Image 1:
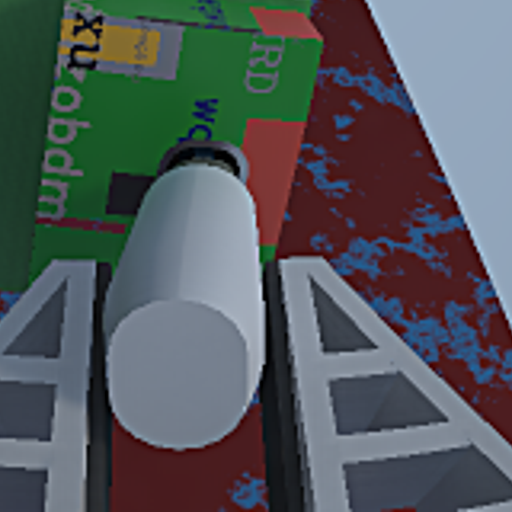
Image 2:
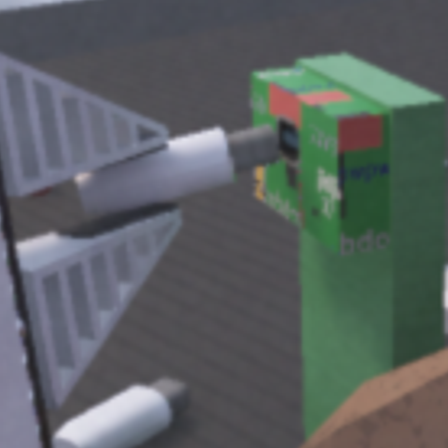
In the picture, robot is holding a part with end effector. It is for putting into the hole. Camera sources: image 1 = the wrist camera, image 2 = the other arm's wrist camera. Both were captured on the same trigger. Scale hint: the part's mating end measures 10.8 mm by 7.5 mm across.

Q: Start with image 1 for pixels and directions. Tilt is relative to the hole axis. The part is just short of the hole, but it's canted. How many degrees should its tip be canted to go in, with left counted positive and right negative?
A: +5°

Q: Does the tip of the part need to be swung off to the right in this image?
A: No.

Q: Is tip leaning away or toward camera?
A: away

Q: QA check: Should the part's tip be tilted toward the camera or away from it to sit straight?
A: The tip should be tilted 16° toward the camera.

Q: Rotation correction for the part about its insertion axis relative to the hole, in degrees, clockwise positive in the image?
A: +9

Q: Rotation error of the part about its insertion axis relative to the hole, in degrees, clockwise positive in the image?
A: -9

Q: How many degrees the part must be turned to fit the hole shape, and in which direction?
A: 9° clockwise
